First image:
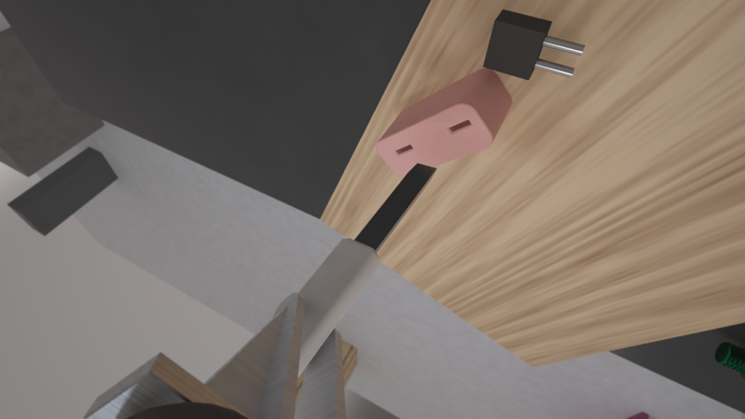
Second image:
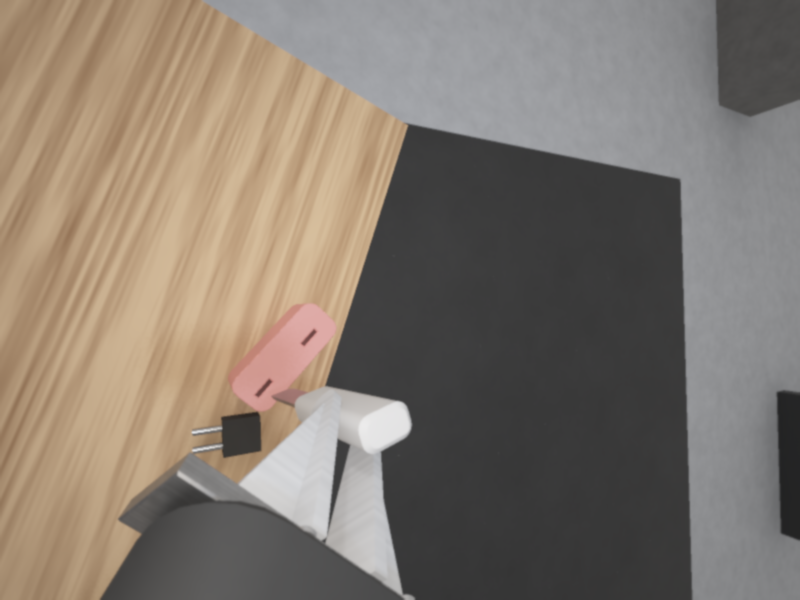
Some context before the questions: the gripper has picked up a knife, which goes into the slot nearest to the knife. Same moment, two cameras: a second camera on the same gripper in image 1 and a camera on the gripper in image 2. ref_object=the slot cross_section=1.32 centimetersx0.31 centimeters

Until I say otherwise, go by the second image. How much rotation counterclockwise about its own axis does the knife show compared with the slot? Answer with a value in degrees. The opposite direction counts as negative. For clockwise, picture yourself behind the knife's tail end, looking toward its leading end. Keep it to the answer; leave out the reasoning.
-32
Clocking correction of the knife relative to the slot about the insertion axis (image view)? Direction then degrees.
CCW 32 deg
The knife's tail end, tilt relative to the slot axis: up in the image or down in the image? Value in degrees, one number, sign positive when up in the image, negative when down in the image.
+4
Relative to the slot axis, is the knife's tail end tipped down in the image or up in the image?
Up
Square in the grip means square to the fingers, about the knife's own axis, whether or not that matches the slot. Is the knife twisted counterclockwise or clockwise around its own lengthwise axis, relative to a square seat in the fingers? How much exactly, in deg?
Clockwise, 32°
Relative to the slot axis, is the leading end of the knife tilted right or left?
Left
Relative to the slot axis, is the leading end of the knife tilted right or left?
Left
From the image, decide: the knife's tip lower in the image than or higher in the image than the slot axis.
Higher
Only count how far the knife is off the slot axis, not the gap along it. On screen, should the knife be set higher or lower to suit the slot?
lower
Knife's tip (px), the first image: [427, 166]
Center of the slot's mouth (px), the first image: [459, 126]
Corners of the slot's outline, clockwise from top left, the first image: [448, 128], [467, 120], [471, 125], [451, 133]
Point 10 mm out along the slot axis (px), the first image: [452, 137]
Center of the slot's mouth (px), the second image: [264, 388]
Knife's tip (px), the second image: [280, 392]
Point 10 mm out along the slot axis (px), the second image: [266, 391]
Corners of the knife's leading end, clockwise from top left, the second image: [270, 395], [289, 388], [289, 390], [271, 397]
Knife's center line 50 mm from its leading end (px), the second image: [310, 402]
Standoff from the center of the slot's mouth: 33.1 mm
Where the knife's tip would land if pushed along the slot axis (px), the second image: [270, 383]
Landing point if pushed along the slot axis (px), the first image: [451, 128]
